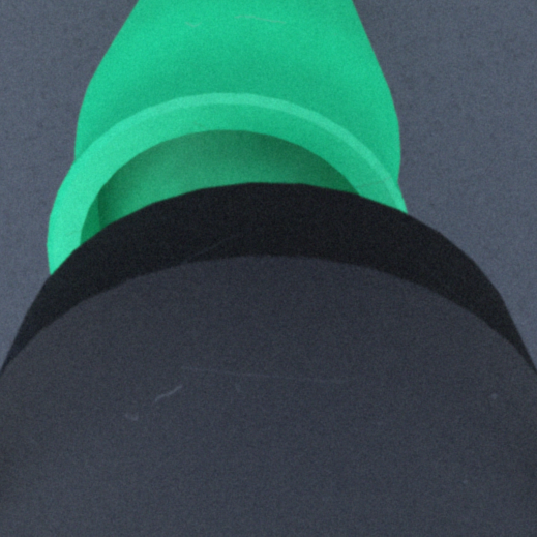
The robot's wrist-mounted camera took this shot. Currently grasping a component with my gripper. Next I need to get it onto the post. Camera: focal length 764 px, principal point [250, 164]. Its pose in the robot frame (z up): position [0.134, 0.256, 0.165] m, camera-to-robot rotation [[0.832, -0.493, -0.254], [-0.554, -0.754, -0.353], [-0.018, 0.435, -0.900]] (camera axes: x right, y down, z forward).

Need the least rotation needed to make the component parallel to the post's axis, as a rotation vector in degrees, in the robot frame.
[0, 0, 0]
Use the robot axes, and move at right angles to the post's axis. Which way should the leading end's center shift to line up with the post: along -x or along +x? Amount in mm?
-x, 2 mm
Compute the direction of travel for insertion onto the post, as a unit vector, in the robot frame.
[0.00, 0.00, -1.00]
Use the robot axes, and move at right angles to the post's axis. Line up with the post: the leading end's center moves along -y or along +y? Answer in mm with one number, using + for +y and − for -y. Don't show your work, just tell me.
5
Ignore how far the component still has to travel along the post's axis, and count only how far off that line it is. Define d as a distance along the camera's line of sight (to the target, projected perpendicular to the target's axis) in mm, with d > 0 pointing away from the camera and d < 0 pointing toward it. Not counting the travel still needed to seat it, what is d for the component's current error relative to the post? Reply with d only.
3
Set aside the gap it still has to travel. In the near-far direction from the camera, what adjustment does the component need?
Move it nearer the camera.
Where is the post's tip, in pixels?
[229, 268]
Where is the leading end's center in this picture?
[267, 405]
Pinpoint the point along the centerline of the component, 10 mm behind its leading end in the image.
[267, 482]
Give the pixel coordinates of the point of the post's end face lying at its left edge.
[53, 262]
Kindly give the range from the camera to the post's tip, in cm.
10.0 cm
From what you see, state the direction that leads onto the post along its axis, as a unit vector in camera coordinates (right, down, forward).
[0.02, -0.43, 0.90]
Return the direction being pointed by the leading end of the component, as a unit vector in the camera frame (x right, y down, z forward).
[0.02, -0.44, 0.90]
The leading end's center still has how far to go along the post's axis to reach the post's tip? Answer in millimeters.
21 mm
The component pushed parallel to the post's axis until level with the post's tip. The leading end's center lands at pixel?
[266, 289]
